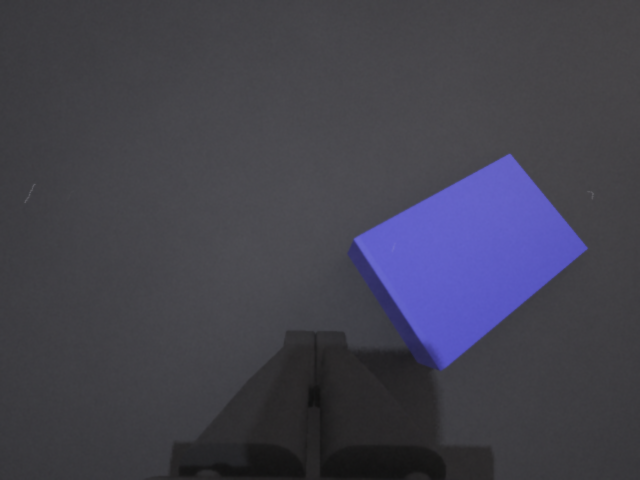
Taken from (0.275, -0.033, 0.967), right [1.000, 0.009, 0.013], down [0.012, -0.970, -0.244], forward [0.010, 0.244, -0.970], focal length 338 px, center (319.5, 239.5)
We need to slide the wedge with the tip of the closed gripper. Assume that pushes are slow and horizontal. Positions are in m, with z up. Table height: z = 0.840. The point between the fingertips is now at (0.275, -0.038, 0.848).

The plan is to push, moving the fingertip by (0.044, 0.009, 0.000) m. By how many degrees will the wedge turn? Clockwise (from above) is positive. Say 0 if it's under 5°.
-23

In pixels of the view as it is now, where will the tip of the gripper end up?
(441, 314)

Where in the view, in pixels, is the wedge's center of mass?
(452, 261)

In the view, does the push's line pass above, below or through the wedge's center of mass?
Below it
